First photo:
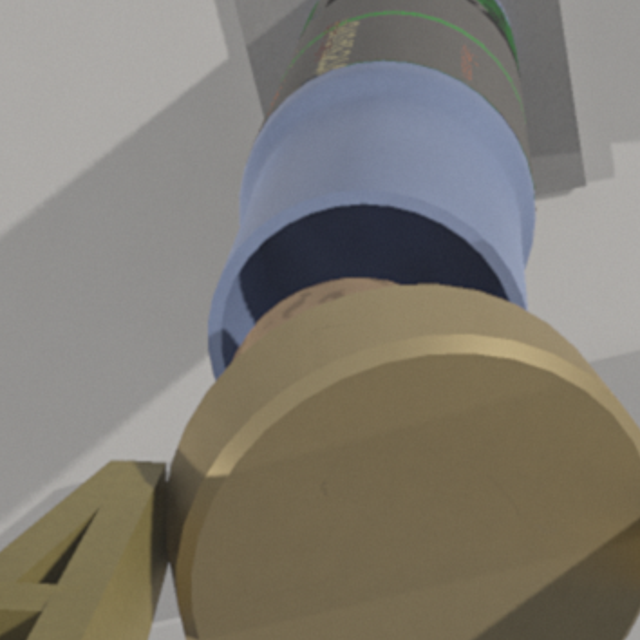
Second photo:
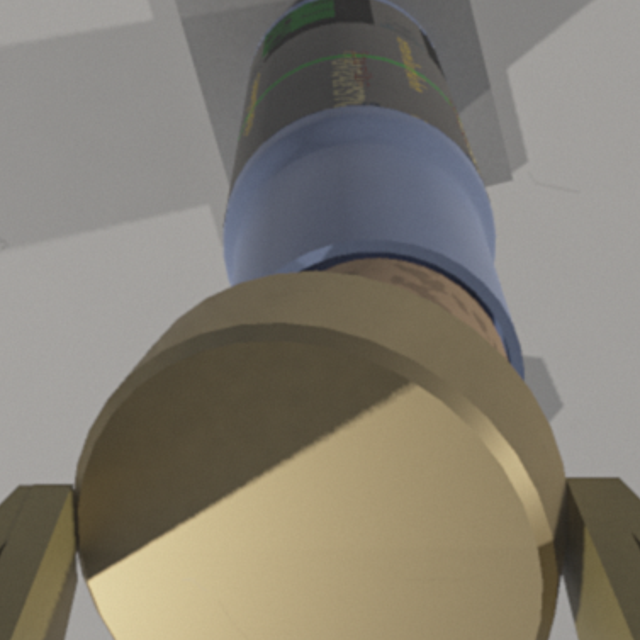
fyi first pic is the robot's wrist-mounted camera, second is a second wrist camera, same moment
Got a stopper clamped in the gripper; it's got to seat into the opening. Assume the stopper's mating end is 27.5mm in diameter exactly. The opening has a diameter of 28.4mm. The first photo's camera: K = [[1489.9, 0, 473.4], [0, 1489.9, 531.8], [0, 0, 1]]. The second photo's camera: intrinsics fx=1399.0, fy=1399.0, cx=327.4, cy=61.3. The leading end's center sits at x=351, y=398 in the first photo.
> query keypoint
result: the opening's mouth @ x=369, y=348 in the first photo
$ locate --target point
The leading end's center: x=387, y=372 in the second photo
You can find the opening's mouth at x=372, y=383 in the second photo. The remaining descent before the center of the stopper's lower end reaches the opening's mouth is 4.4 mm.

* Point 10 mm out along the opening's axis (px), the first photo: x=363, y=392
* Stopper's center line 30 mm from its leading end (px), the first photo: x=427, y=561
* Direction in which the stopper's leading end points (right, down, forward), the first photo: [-0.26, -0.50, 0.83]
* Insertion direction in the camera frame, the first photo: [0.00, -0.51, 0.86]
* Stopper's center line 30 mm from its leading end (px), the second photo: x=307, y=548
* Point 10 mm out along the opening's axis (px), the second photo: x=376, y=432
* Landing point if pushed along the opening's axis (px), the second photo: x=385, y=352
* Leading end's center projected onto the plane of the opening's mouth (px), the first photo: x=354, y=378

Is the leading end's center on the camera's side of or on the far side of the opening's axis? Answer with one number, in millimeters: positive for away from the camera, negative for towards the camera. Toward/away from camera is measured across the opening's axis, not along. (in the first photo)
3.4
